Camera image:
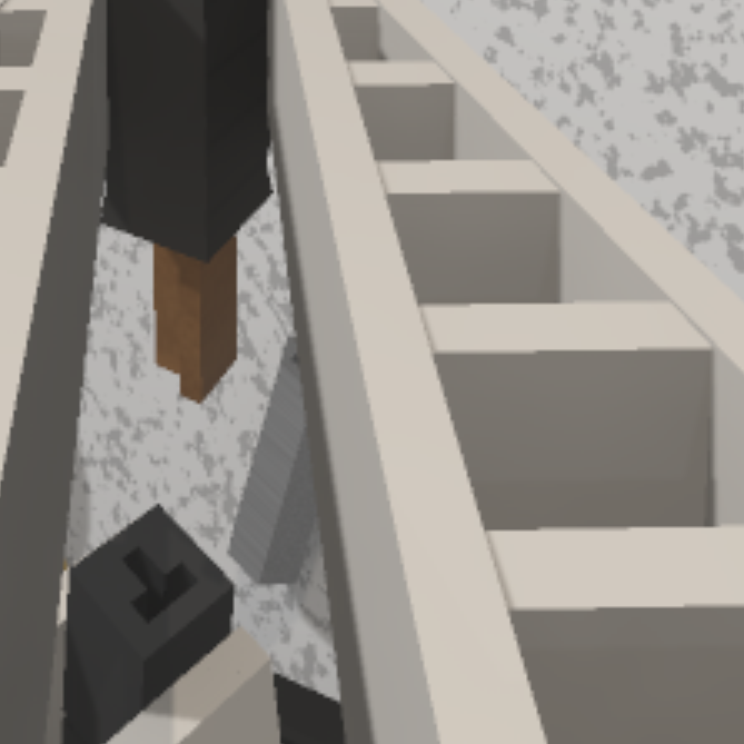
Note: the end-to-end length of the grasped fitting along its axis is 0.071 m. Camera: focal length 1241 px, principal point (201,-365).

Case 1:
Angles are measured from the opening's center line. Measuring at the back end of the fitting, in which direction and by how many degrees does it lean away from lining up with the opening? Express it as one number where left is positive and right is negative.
+4°

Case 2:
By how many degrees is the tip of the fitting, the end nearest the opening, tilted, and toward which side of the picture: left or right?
4° to the right

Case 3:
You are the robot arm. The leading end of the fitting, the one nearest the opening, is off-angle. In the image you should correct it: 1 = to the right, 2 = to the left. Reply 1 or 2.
2

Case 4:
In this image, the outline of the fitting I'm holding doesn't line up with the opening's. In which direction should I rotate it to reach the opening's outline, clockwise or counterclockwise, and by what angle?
Clockwise, 16°.

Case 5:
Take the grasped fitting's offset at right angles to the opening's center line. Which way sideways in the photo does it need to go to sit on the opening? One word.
left

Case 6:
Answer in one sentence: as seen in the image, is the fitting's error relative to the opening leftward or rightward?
Its error is rightward.

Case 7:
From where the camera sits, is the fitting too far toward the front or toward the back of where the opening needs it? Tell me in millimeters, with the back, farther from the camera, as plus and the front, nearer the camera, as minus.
-3.0 mm

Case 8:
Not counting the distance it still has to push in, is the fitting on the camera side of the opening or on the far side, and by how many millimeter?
On the camera side, 3.0 mm.

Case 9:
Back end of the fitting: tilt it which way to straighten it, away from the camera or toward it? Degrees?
Toward the camera, 4°

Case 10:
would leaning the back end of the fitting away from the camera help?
no

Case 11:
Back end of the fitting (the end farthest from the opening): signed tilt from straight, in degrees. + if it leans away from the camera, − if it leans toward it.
4°
